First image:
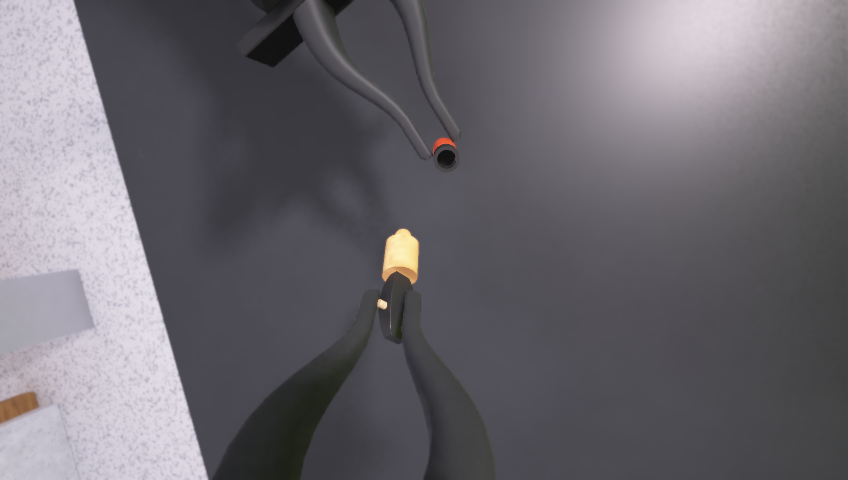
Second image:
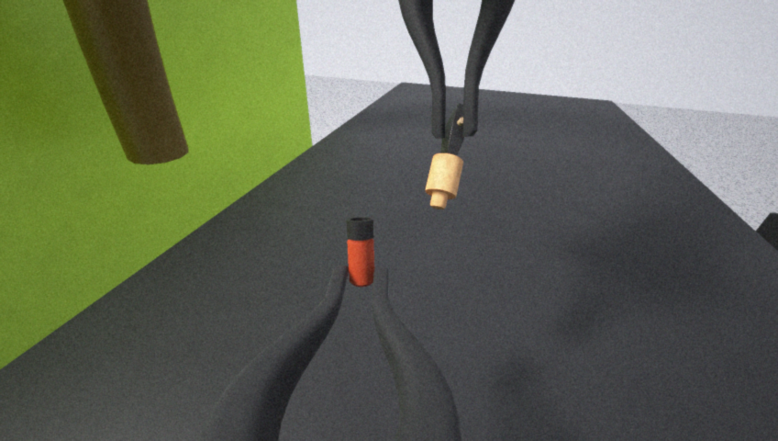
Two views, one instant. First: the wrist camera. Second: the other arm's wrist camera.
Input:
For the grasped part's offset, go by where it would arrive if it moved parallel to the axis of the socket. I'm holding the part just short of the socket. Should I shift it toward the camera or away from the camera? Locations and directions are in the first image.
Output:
I should shift it toward the camera.
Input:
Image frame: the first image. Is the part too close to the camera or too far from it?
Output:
Too far
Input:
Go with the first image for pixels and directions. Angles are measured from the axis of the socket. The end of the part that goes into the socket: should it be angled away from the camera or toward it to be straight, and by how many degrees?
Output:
Away from the camera, 25.9°
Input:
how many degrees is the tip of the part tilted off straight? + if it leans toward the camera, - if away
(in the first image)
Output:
+25.9°
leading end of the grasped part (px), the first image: (403,233)
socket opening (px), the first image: (446,159)
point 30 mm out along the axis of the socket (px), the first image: (451,179)
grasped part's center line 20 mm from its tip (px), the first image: (399,275)
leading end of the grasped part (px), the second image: (437,207)
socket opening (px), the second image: (359,219)
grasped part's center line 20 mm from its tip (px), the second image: (447,160)
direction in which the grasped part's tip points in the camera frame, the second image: [-0.24, 0.96, -0.17]
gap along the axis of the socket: 1.3 mm
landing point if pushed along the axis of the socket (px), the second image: (437,210)
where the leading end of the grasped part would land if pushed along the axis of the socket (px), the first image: (403,232)
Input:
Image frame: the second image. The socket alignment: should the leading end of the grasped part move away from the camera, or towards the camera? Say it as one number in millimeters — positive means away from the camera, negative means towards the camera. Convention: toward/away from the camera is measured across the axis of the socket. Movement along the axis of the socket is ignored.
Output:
-15.3
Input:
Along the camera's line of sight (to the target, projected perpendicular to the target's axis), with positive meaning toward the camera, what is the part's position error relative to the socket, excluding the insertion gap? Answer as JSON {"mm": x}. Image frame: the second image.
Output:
{"mm": -15.3}
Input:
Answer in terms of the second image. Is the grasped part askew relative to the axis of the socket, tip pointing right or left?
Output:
left
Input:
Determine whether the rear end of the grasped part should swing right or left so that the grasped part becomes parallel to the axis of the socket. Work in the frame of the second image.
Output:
left
